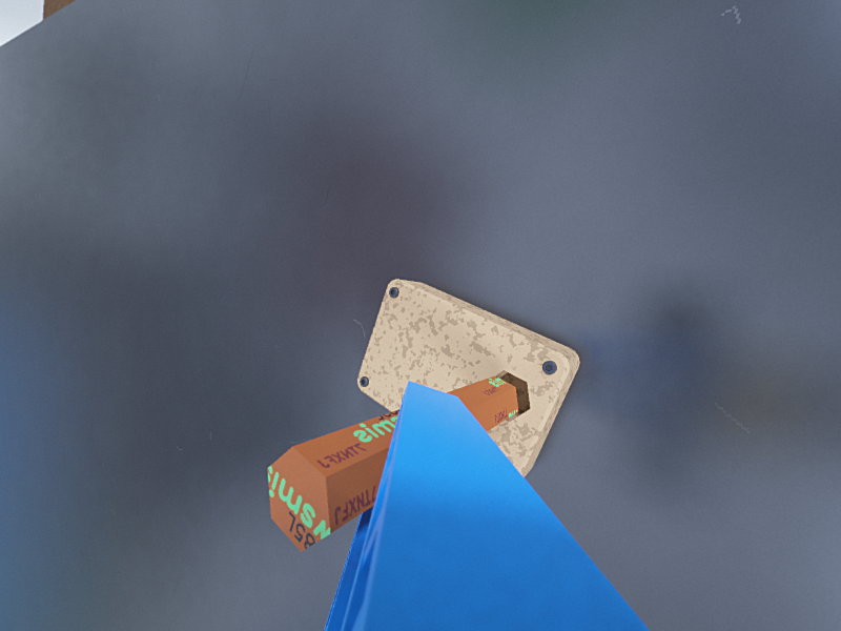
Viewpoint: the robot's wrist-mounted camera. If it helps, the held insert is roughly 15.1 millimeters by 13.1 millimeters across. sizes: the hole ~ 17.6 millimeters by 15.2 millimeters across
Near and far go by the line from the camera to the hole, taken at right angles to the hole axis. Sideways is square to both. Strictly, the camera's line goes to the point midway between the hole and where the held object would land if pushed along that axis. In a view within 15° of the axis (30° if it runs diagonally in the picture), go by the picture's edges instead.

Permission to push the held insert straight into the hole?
Yes. It's lined up and straight, so slide it straight in.
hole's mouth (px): (506,395)
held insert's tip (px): (497,399)
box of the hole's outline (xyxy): [485, 371, 530, 420]
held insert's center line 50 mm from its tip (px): (409,442)
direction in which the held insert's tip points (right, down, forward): [0.54, 0.00, 0.84]
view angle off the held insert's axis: 24°
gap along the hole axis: 8.0 mm
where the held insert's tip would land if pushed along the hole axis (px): (506,394)
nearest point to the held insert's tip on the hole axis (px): (498,400)
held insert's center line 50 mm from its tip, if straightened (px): (409,442)
